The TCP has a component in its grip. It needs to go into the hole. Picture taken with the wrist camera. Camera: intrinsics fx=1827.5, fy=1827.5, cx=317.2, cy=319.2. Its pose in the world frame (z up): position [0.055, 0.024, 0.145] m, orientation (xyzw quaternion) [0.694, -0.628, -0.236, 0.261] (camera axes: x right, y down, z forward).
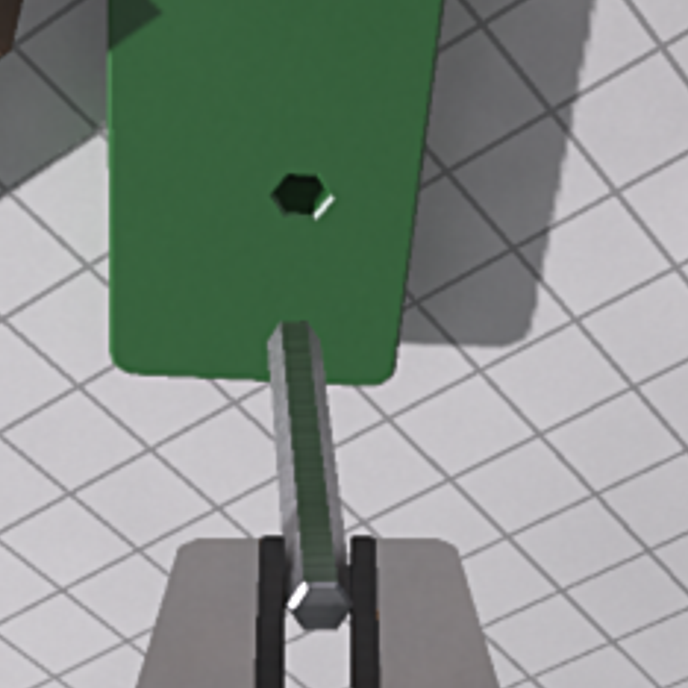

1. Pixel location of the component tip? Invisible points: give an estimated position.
[293, 340]
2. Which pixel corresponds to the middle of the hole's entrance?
[301, 196]
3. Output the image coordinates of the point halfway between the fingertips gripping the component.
[317, 559]
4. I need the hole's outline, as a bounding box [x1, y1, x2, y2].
[274, 176, 328, 216]
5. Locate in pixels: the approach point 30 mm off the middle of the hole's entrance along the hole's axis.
[299, 418]
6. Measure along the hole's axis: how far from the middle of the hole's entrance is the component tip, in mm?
20.3 mm
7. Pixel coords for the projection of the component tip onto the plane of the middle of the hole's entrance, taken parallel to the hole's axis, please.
[295, 197]
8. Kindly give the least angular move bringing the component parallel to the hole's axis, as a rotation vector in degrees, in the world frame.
[-2, -15, 0]
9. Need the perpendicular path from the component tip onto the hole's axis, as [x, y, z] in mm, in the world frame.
[0.1, -0.5, 0.0]
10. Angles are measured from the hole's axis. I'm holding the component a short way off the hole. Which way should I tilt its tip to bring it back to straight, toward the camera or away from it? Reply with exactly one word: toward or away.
toward
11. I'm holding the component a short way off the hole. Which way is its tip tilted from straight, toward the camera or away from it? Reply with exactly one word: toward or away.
away
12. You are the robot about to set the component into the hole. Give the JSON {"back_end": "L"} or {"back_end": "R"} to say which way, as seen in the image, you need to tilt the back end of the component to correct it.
{"back_end": "L"}
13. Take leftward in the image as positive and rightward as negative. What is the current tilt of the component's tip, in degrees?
3°
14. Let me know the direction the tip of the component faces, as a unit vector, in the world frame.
[-0.26, 0.03, -0.97]
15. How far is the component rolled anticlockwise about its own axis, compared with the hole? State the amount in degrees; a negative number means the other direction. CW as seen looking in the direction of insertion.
+4
